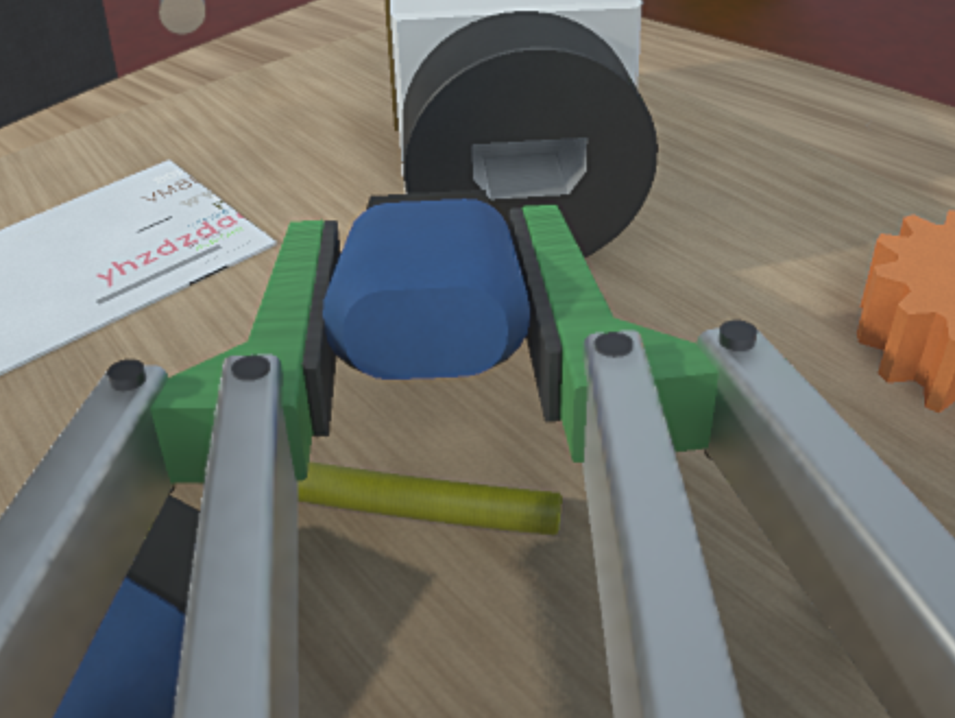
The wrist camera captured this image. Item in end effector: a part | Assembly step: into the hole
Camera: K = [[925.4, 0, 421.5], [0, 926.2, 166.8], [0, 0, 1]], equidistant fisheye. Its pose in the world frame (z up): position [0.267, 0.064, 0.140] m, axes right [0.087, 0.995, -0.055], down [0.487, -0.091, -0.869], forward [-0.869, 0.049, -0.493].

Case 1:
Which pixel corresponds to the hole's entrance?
(530, 169)
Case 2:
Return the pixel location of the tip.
(429, 223)
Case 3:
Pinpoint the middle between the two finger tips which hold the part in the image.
(425, 245)
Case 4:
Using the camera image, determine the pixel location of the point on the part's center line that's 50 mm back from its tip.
(425, 319)
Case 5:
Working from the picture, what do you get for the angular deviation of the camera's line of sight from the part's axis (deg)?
14°
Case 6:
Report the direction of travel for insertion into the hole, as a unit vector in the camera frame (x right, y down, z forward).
[-0.03, -0.49, 0.87]
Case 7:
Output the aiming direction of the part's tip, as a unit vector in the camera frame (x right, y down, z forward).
[0.02, -0.19, 0.98]
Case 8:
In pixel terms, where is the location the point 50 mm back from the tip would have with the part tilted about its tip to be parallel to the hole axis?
(444, 422)
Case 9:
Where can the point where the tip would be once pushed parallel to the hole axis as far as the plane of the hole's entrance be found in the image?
(428, 205)
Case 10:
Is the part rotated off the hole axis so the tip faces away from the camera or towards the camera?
away
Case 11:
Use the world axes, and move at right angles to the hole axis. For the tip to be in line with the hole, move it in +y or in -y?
+y
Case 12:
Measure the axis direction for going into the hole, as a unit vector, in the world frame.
[-1.00, 0.05, 0.00]
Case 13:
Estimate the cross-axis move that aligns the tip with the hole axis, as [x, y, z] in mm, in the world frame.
[1.0, 18.9, 6.4]
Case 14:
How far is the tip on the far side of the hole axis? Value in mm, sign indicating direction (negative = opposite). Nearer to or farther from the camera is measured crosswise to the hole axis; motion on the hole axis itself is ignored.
+4
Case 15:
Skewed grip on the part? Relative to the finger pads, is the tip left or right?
right
